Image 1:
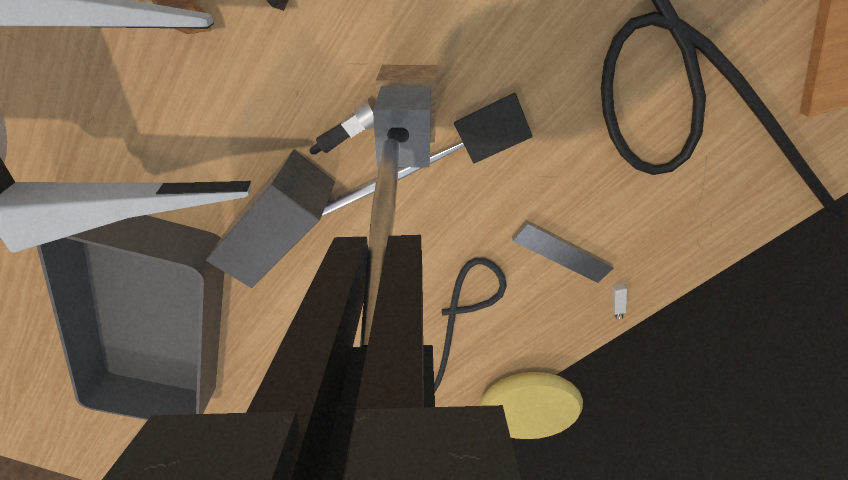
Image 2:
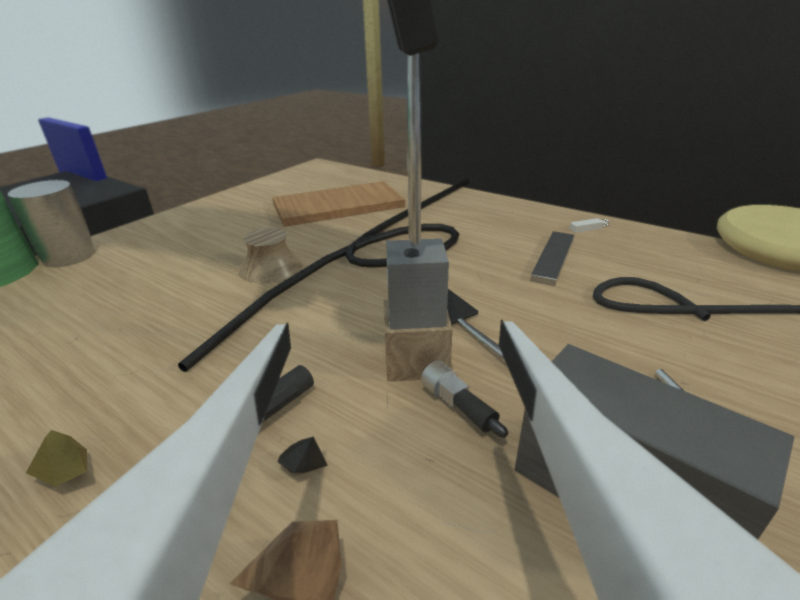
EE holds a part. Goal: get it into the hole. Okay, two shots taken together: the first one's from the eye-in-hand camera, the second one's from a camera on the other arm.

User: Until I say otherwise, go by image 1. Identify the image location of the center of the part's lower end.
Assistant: x=391, y=142
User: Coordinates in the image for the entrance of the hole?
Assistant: x=398, y=135
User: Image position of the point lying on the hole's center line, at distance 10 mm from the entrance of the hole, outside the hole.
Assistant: x=396, y=143
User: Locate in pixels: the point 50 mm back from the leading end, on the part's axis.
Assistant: x=384, y=198
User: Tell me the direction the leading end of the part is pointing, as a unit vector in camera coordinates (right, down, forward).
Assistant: [-0.02, -0.59, 0.81]
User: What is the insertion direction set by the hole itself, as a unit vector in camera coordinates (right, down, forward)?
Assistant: [0.02, -0.59, 0.81]
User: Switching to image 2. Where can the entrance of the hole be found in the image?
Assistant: x=411, y=252
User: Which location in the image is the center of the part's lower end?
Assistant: x=414, y=245
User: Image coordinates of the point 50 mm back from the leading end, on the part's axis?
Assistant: x=414, y=133
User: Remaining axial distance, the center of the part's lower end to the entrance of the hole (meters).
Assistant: 0.005 m
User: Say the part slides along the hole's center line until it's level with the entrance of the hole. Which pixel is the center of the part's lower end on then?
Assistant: x=414, y=255
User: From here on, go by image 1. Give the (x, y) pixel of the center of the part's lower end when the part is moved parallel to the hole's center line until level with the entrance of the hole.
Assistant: x=392, y=137
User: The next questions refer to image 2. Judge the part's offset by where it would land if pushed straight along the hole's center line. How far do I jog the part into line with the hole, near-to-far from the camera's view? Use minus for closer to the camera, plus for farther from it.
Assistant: +3 mm
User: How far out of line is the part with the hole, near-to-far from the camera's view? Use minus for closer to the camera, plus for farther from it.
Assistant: -3 mm
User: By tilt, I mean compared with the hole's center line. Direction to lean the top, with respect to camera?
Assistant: Toward the camera.
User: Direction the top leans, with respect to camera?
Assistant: Away from the camera.
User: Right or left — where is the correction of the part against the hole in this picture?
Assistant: Left
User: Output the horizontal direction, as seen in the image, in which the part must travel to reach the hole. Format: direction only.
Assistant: left
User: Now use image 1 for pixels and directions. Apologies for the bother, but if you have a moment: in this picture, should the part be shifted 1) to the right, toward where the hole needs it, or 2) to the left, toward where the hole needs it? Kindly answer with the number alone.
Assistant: 1
